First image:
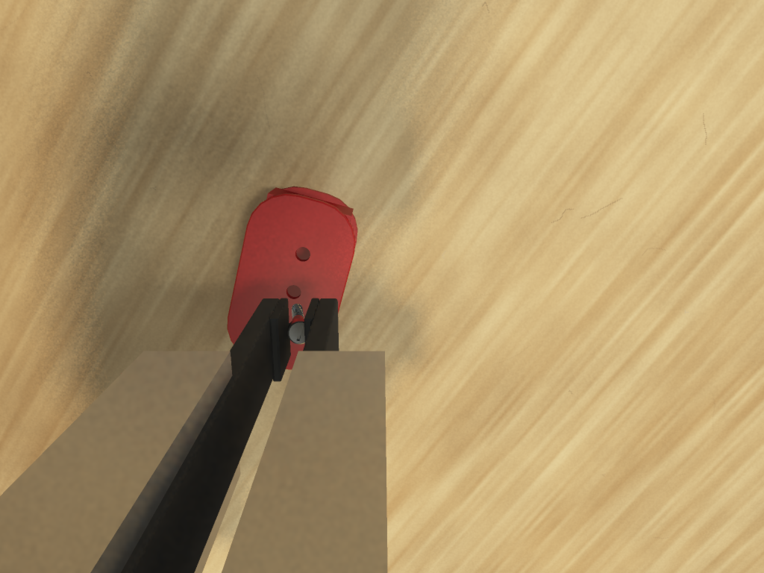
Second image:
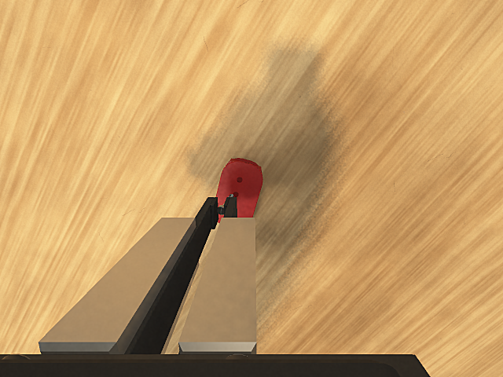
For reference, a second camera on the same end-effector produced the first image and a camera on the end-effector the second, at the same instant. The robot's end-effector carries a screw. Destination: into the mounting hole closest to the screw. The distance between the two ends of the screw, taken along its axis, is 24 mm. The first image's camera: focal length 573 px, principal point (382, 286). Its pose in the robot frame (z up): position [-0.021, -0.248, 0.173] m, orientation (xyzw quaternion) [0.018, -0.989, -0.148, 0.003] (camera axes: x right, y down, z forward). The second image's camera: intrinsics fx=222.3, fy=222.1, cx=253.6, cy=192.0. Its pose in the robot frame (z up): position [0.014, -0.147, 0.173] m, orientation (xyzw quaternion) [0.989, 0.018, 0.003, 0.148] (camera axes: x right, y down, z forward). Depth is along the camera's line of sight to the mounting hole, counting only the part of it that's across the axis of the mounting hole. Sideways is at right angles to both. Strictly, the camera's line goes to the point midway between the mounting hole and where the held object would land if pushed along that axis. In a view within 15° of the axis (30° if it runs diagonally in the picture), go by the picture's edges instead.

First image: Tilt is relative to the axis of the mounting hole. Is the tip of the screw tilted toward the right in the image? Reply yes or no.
no

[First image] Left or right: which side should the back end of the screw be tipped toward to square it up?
Left

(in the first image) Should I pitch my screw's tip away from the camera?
No.

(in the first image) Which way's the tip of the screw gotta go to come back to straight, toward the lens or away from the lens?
Toward

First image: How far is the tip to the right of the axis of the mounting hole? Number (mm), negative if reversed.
3

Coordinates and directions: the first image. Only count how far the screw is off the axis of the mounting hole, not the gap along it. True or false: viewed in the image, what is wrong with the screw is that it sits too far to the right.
True

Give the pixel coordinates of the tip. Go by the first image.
(296, 308)

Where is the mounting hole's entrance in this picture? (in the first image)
(293, 292)

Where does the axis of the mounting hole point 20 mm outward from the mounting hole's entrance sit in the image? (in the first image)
(282, 315)

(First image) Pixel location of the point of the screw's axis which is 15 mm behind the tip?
(298, 322)

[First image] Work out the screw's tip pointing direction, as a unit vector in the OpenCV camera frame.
[-0.17, -0.20, 0.96]

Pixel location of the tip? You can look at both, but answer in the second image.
(231, 195)

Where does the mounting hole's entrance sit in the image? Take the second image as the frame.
(235, 194)

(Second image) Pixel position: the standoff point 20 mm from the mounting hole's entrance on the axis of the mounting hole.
(233, 203)

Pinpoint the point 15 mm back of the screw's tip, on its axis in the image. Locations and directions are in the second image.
(225, 204)

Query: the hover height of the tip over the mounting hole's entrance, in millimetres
9

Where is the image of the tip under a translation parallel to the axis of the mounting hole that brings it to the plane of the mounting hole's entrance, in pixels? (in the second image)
(232, 192)

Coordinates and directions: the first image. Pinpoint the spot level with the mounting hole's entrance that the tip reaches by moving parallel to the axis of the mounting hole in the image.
(301, 298)
